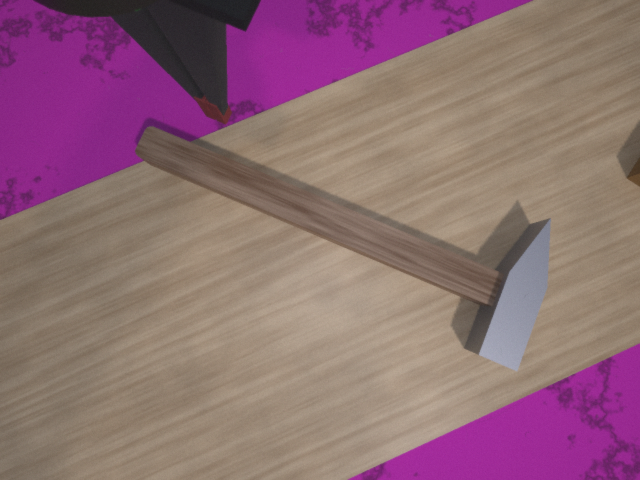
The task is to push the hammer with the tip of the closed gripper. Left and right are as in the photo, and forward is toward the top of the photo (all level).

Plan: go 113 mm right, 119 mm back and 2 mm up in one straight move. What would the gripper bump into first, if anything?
The hammer
